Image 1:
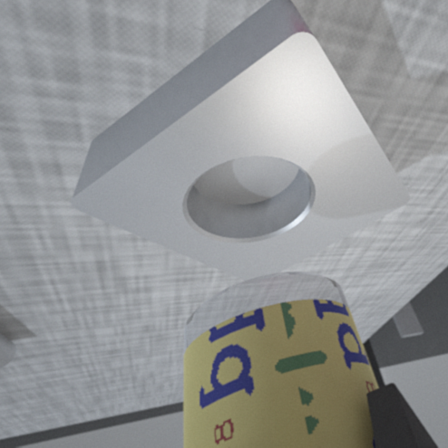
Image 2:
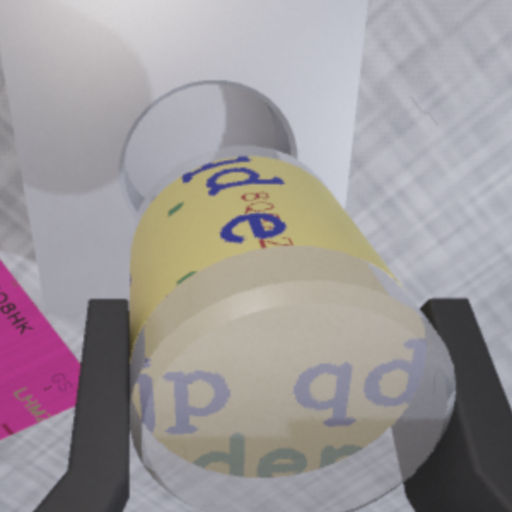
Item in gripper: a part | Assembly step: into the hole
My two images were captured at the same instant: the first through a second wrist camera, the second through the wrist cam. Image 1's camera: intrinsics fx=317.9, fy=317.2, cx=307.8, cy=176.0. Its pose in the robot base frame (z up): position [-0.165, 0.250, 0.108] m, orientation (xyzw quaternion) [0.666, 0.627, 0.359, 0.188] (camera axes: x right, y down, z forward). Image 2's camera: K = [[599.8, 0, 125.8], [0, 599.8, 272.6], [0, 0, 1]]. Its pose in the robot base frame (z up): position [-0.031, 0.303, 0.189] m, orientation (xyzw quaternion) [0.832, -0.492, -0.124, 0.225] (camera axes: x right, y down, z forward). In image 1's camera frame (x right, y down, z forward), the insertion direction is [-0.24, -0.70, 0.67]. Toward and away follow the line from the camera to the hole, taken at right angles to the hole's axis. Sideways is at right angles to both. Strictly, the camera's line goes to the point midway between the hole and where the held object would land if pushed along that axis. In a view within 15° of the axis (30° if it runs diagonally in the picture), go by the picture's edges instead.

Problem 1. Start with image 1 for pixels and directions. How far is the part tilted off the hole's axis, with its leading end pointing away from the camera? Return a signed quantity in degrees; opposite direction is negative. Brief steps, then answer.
If it were straight, the part would be seen about 68° from end-on
It's seen about 67° from end-on
Its back end leans 68 - 67 = 1° closer to the camera, so its leading end points farther from the camera
So: 1
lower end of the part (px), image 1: (267, 310)
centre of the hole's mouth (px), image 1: (252, 205)
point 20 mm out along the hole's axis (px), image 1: (259, 249)
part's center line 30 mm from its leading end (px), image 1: (290, 437)
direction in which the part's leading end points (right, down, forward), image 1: [-0.26, -0.69, 0.68]
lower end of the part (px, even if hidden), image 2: (232, 242)
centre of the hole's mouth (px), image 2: (208, 171)
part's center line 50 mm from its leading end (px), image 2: (281, 394)
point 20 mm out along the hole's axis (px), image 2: (218, 199)
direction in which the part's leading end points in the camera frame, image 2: [0.01, -0.50, 0.87]
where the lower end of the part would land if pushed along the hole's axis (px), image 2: (207, 176)
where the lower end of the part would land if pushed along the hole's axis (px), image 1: (250, 203)
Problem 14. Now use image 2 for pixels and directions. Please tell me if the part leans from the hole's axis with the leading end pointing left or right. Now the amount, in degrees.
right, 1 deg
